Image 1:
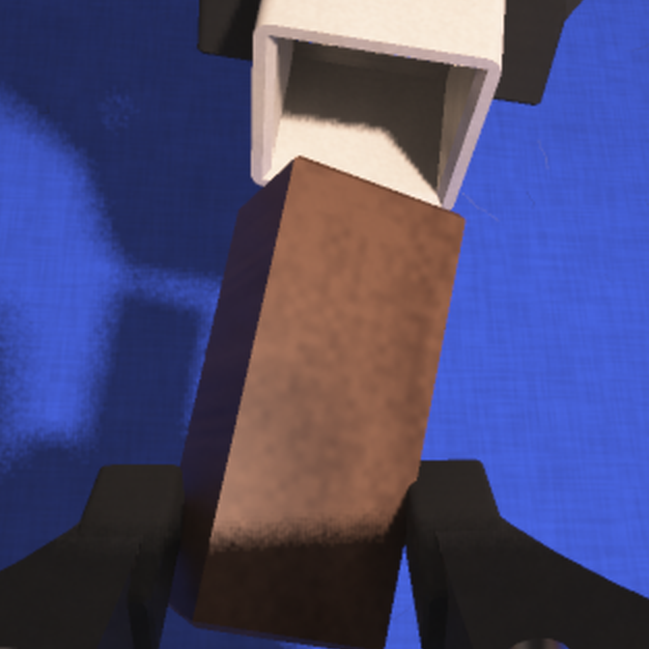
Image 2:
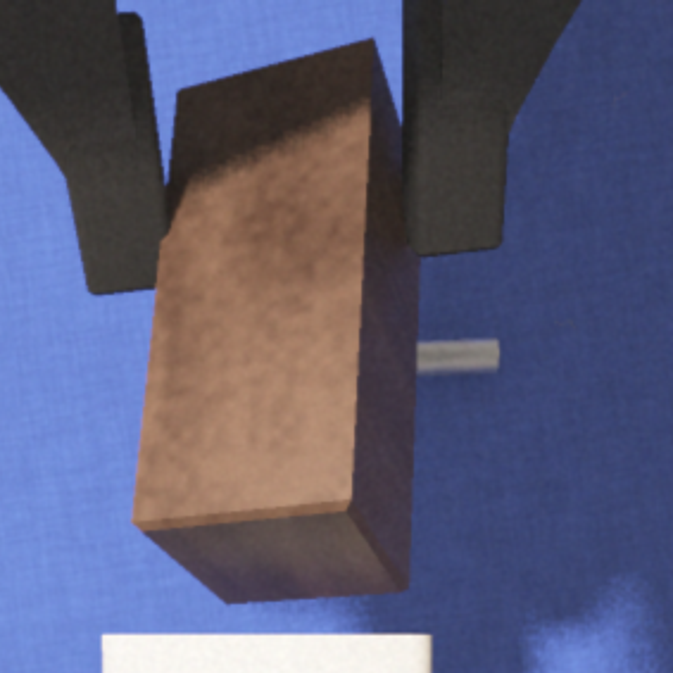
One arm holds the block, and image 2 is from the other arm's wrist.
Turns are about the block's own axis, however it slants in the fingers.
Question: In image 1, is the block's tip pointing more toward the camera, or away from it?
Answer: Away
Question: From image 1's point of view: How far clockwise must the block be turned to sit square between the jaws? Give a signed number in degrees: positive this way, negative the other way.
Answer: -22
